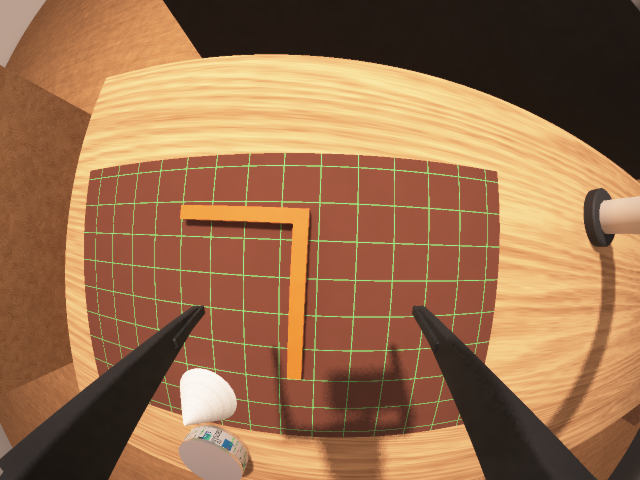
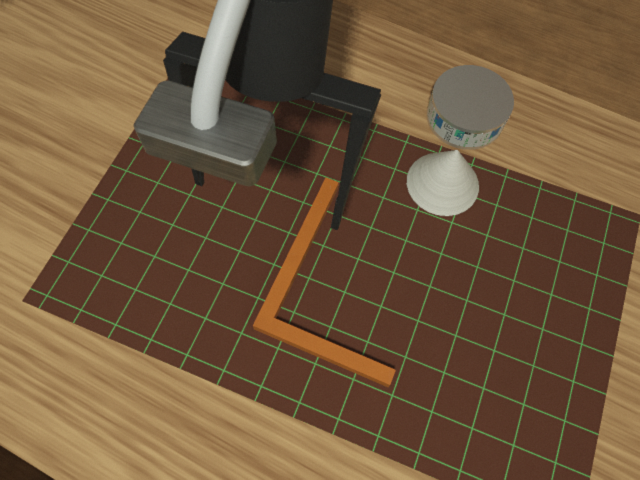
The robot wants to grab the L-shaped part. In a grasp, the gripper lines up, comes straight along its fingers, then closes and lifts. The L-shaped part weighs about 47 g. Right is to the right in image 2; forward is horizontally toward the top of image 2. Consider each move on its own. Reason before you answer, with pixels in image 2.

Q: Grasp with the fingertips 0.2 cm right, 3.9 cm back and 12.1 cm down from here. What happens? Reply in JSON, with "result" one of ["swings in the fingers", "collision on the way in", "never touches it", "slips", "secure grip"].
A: Open fingertips: [223, 284] and [328, 320]
Their height above the table: 0.7 cm
Way in: clear.
The fingers overlap it by 0.7 cm from their tips.
Width at the pads: 1.3 cm
Once gripped, the pads press on it head-on.
Weight: about 47 g
Center of mass: [310, 291]
The pads can hold that.
Answer: {"result": "secure grip"}

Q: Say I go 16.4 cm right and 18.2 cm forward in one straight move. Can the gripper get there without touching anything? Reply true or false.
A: Path of the gripper's tip: [266, 205] to [456, 27]
Height above the table: 12.8 cm to 12.8 cm
Nothing is in the way.
Answer: true

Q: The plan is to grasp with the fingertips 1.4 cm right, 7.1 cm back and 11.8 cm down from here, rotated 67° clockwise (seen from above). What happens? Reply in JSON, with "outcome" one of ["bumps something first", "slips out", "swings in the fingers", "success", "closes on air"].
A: Open fingertips: [285, 280] and [291, 394]
Their height above the table: 0.9 cm
Way in: a finger hits the L-shaped part at [288, 279].
Answer: {"outcome": "bumps something first"}

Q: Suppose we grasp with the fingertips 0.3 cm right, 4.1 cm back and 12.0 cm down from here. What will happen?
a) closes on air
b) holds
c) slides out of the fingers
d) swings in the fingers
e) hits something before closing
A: Open fingertips: [224, 286] and [329, 323]
Their height above the table: 0.8 cm
Way in: clear.
The fingers overlap it by 0.6 cm from their tips.
Width at the pads: 1.3 cm
Once gripped, the pads press on it head-on.
Weight: about 47 g
Center of mass: [310, 291]
The pads can hold that.
Answer: b

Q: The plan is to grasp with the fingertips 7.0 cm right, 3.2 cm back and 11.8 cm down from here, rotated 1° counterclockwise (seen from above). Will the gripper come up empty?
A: Open fingertips: [295, 278] and [402, 312]
Their height above the table: 1.0 cm
Way in: a finger hits the L-shaped part at [294, 274].
Answer: Yes

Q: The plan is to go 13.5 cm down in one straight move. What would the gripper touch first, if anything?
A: Path of the gripper's tip: [266, 205] to [275, 268]
Height above the table: 12.8 cm to -0.7 cm
After 12.7 cm, a finger hits the table at [327, 281].
Answer: The table

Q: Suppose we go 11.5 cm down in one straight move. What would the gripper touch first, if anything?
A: Path of the gripper's tip: [266, 205] to [274, 261]
Height above the table: 12.8 cm to 1.3 cm
Nothing is in the way.
Answer: Nothing

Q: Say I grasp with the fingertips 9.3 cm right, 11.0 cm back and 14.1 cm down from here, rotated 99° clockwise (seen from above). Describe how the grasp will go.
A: Open fingertips: [347, 437] and [397, 335]
Their height above the table: -1.4 cm
Way in: a finger hits the table at [353, 440].
Answer: A finger hits the table on the way in.
